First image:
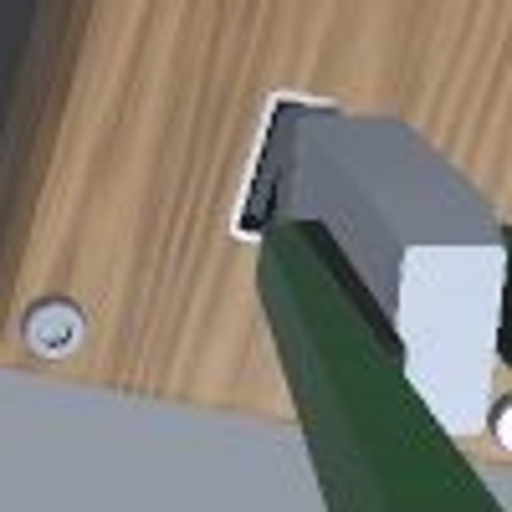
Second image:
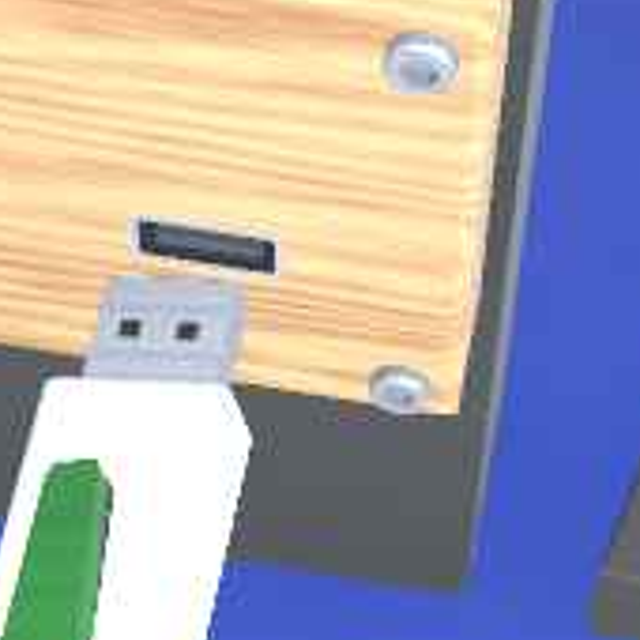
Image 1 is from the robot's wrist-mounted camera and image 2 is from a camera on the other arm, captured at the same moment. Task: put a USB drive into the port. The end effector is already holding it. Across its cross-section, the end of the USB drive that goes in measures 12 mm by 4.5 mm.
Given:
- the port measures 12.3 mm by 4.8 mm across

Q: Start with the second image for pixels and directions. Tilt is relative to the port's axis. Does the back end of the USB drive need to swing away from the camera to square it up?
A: No
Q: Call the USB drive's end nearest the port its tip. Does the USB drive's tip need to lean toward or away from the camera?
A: It needs to lean away from the camera.
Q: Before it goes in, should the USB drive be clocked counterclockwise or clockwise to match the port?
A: clockwise
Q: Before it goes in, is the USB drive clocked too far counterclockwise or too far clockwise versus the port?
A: counterclockwise
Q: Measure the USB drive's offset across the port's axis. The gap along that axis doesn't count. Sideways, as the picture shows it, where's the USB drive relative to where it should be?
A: Too far left
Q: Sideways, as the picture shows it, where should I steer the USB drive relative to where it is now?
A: Further right
